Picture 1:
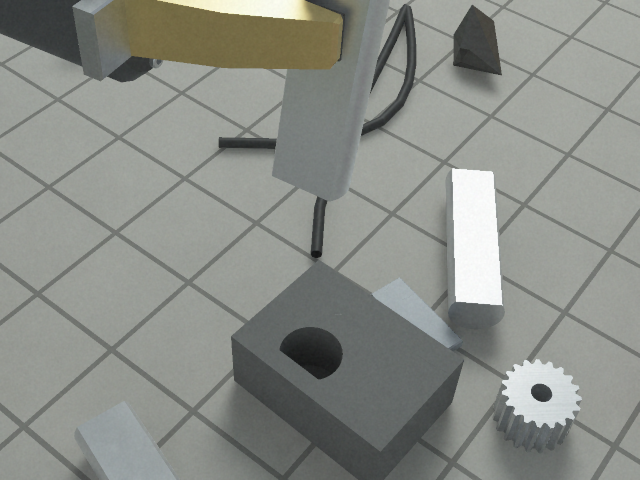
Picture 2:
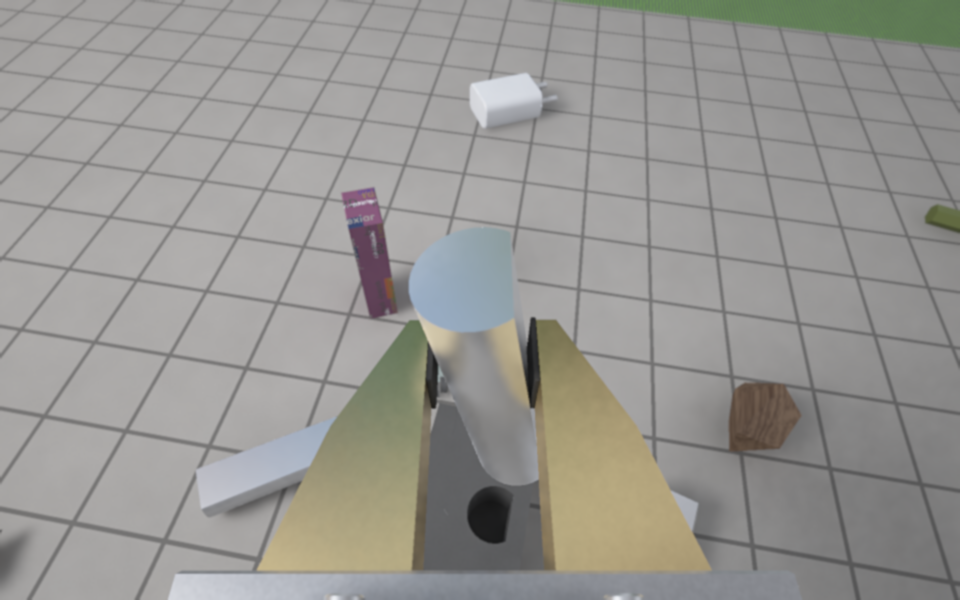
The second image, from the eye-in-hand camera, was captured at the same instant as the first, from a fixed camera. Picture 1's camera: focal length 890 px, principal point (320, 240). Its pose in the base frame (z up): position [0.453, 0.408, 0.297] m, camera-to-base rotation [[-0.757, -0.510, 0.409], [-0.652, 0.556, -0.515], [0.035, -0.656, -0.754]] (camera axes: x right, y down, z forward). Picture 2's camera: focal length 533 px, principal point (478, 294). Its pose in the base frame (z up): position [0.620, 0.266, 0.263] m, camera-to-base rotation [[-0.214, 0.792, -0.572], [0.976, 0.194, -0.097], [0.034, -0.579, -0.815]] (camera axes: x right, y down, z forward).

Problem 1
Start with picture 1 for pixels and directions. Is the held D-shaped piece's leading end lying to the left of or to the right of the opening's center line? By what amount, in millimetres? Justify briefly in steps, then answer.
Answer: Tip at (311, 177), opening at (310, 353)
Gap along the axis ≈ 88.3 mm
Pushed straight in, it lands at (304, 353)
Its miss has a component of 6.6 px to the left
Scale that way ≈ 2.8 px/mm
Offset = 6.6 / 2.8 = 2.4 mm
=> Left, 2.4 mm
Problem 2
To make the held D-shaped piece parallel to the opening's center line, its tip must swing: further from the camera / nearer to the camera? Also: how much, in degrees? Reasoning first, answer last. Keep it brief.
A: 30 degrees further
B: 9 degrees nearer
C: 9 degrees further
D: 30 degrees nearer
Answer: If it were straight, the held D-shaped piece would be seen about 45° from end-on
It's seen about 54° from end-on
Its rear end leans 54 - 45 = 9° further from the camera, so its tip points nearer to the camera
=> C
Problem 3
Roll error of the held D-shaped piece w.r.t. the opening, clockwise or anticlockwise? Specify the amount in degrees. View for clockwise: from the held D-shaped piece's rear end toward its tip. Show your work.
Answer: Across its tip, its midline runs from (277, 163) to (345, 193)
Matched to the opening, that would run from (282, 159) to (341, 196)
So it's rolled about 12° anticlockwise
=> Anticlockwise, 12 degrees
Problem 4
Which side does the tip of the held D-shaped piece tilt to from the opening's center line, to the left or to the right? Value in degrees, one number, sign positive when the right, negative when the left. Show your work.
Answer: Tip at (311, 177)
50 mm back along its center line: (340, 16)
If it were straight, that would be at (316, 30)
The difference has a component of 23.0 px to the right
At about 4.1 px/mm, that's 23.0 / 4.1 = 5.6 mm
Its rear end leans asin(5.6 / 50) = 6° that way, so its tip points to the left
=> -6
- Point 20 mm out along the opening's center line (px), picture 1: (312, 320)
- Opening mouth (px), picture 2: (494, 514)
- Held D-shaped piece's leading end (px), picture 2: (516, 444)
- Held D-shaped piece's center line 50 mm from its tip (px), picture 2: (493, 352)
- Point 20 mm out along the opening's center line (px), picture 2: (497, 501)
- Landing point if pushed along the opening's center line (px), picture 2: (497, 519)
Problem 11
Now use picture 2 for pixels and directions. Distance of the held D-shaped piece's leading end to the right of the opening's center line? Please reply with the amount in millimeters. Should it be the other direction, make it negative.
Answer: 1.2
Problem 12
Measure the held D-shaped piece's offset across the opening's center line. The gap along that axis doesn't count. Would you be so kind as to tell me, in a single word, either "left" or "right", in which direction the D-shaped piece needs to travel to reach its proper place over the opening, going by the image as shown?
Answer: left
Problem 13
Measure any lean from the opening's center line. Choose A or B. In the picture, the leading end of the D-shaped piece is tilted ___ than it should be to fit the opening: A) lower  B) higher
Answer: A
